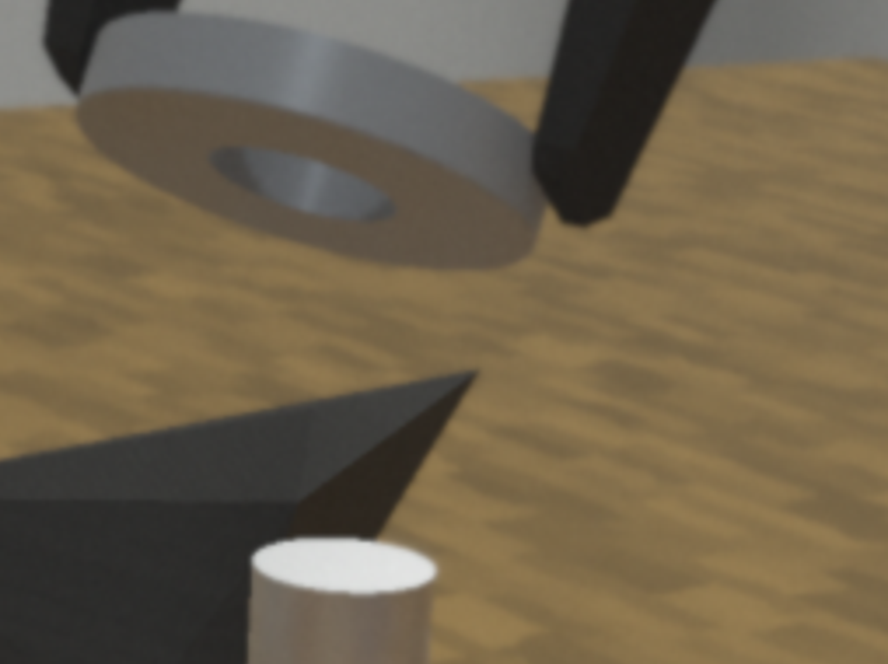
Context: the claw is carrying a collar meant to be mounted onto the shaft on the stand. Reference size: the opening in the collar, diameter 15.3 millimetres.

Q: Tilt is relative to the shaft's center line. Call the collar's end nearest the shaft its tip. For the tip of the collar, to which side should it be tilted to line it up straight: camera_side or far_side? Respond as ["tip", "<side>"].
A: ["tip", "far_side"]

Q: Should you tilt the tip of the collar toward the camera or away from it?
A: away

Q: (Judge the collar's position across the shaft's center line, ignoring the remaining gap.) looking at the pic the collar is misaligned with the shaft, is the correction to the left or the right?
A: to the right

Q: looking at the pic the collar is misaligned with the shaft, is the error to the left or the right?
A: to the left

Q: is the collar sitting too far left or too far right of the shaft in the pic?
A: too far left

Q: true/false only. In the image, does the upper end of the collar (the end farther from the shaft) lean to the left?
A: false

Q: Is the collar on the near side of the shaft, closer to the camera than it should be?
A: Yes

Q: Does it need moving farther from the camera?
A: Yes.
